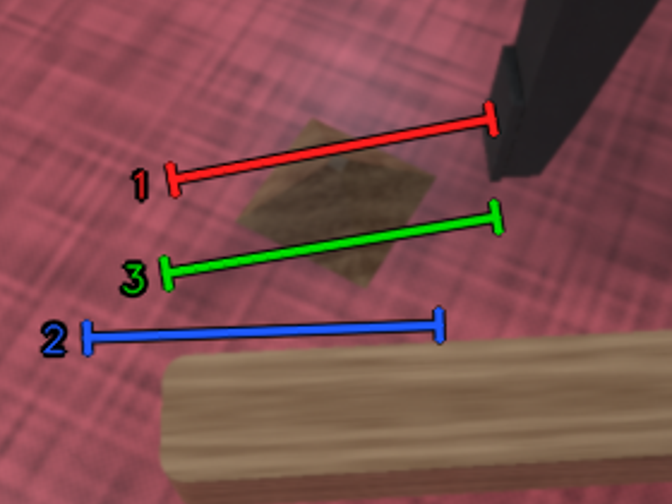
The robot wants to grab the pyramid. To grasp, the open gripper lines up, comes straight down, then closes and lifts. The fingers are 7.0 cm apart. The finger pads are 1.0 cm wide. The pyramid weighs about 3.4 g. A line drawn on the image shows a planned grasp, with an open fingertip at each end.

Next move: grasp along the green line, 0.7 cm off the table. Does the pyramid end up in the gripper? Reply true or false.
false
